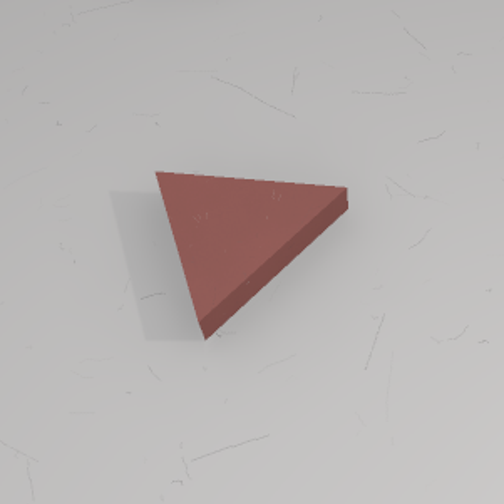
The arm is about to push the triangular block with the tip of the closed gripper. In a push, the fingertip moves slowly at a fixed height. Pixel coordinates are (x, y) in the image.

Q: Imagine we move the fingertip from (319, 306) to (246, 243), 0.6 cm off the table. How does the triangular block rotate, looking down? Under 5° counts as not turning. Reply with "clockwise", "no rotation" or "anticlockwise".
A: no rotation
